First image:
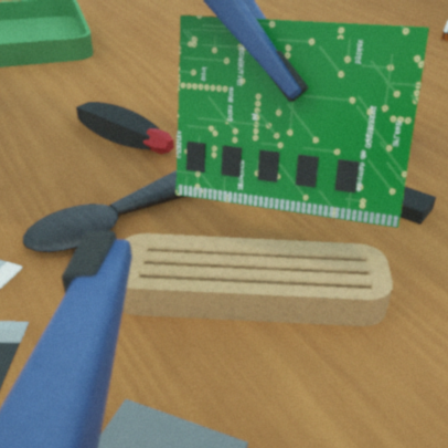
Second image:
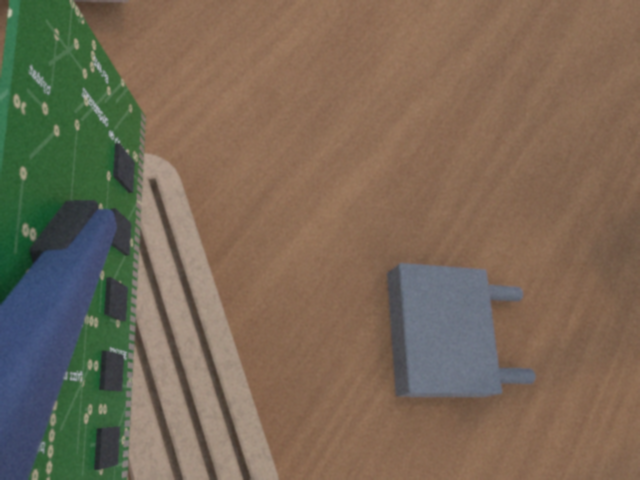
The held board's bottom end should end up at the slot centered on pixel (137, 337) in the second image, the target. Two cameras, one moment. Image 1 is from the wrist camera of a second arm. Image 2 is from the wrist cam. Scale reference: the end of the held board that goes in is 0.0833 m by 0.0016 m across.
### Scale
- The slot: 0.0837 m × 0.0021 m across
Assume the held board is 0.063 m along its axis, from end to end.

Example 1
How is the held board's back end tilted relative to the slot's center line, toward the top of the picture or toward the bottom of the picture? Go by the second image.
down
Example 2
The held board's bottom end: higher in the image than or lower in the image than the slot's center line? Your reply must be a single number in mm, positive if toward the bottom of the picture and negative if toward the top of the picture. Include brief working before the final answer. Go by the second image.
Leading end at (134, 286), slot at (137, 337)
Gap along the axis ≈ 20.5 mm
Pushed straight in, it lands at (129, 308)
Its miss has a component of 28.8 px toward the top of the picture
Scale that way ≈ 3.91 px/mm
Offset = 28.8 / 3.91 = 7.4 mm
Final answer: -7.4
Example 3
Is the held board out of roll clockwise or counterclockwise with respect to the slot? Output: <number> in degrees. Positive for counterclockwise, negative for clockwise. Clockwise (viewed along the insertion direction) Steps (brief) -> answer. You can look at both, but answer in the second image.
Across its leading end, its midline runs from (124, 473) to (142, 124)
Matched to the slot, that would run from (185, 461) to (89, 134)
So it's rolled about 19° clockwise
Final answer: -19
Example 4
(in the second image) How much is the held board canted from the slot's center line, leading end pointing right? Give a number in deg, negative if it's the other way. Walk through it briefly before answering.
Leading end at (134, 286)
50 mm back along its center line: (35, 224)
If it were straight, that would be at (152, 199)
The difference has a component of 114.1 px left
At about 6.94 px/mm, that's 114.1 / 6.94 = 16.4 mm
Its back end leans asin(16.4 / 50) = 19° that way, so its leading end points right
Final answer: +19
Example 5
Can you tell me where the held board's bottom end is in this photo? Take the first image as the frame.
(281, 210)
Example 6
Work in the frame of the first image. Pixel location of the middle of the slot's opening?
(257, 253)
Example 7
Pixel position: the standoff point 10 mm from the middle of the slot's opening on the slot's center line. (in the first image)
(258, 232)
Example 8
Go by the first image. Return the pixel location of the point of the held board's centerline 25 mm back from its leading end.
(287, 139)
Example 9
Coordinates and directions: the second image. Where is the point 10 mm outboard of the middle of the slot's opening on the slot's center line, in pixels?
(140, 329)
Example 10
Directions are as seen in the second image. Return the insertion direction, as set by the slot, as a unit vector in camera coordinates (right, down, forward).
[-0.31, 0.34, 0.89]
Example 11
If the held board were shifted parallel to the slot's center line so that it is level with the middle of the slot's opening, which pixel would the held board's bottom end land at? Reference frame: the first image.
(277, 254)
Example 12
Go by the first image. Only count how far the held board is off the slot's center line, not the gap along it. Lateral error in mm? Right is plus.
7.9 mm
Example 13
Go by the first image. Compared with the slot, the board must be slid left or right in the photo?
Left
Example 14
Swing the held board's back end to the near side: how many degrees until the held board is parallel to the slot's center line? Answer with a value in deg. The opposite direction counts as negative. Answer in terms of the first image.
+20
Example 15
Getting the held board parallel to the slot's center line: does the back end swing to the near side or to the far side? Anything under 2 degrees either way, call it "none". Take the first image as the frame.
near side
